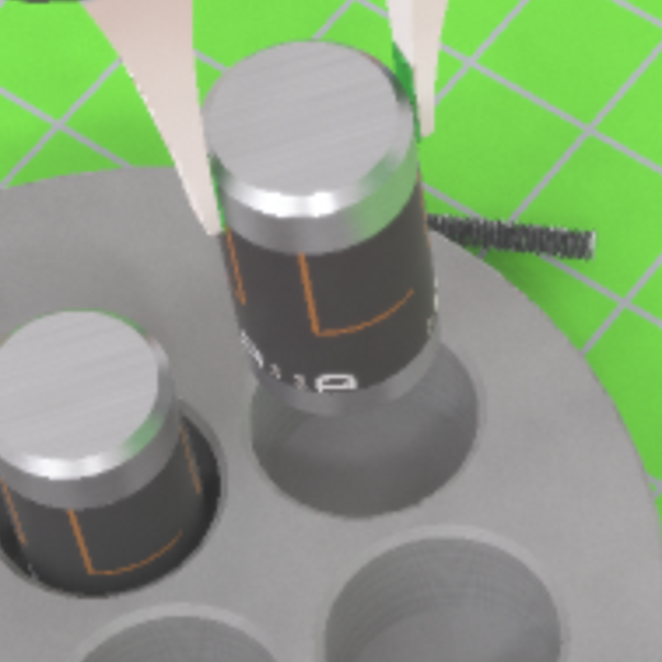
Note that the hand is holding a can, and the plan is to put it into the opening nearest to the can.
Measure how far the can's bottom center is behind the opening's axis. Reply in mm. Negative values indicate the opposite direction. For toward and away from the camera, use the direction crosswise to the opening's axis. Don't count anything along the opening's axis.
-3

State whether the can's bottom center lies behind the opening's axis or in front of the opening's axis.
In front

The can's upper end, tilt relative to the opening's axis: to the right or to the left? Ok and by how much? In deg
0°

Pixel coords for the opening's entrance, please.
(363,411)

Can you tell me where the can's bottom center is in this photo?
(342,337)

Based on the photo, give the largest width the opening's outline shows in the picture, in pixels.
231 px

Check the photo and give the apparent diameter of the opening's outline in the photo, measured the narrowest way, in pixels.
195 px

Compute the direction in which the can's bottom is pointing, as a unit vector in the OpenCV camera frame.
[0.02, 0.47, 0.88]

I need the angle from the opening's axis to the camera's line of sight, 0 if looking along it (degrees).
32°

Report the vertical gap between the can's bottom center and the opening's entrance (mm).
28 mm

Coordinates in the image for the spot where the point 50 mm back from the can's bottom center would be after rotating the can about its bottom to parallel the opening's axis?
(310,155)

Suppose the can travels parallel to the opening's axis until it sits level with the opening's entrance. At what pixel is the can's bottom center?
(358,427)

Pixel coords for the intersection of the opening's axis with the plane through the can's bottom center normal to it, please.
(347,321)
